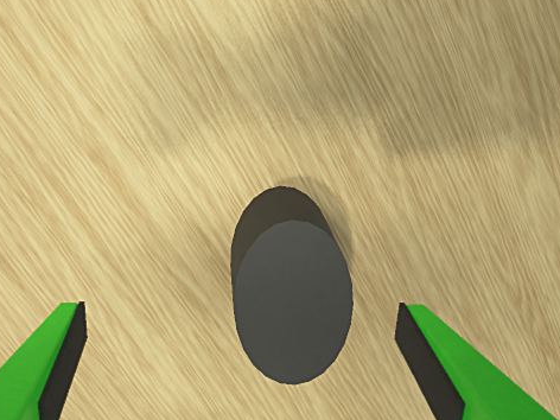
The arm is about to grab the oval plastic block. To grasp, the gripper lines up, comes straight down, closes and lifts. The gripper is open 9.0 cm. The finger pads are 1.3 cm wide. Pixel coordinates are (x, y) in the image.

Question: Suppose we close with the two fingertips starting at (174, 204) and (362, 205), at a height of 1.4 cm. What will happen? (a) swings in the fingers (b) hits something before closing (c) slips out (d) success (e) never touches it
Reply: c
